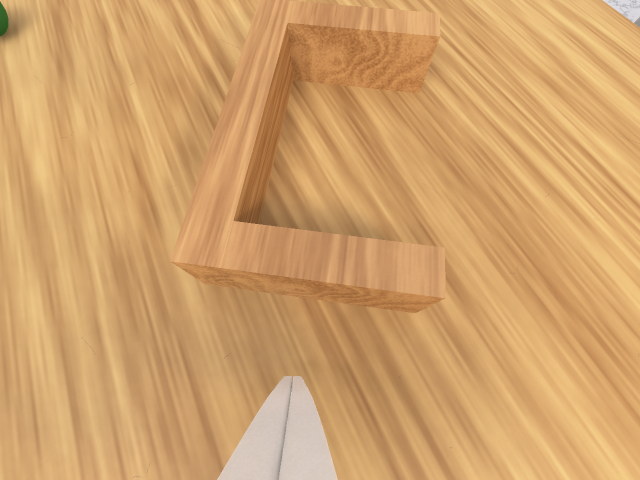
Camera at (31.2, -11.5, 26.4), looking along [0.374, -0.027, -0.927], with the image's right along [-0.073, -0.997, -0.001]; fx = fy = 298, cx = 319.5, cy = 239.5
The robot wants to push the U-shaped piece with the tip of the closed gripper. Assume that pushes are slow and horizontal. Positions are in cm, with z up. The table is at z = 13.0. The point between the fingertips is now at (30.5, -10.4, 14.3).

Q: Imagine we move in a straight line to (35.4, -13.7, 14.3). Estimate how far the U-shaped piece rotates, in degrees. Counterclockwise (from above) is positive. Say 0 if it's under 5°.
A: 9
